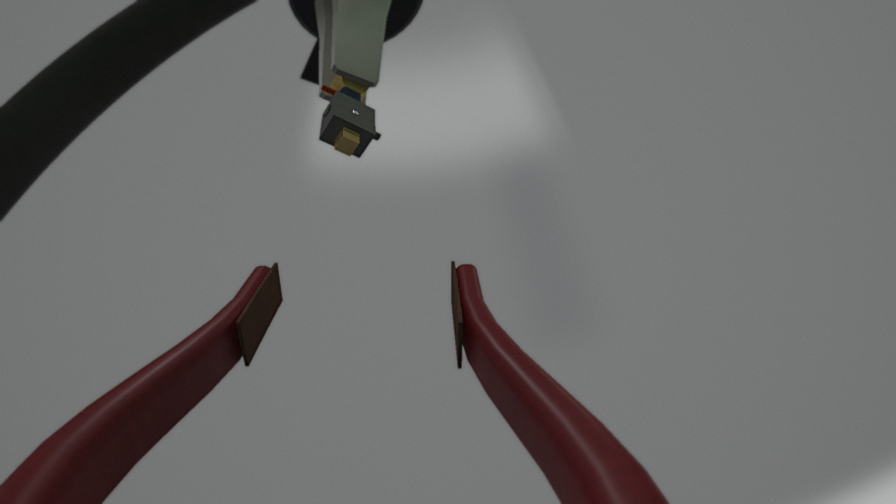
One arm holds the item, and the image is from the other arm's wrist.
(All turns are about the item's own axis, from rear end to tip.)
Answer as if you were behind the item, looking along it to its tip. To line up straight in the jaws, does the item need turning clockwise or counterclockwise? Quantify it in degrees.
clockwise, 6 deg
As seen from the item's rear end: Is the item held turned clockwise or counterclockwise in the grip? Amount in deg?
counterclockwise, 6 deg
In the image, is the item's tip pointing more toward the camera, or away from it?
toward
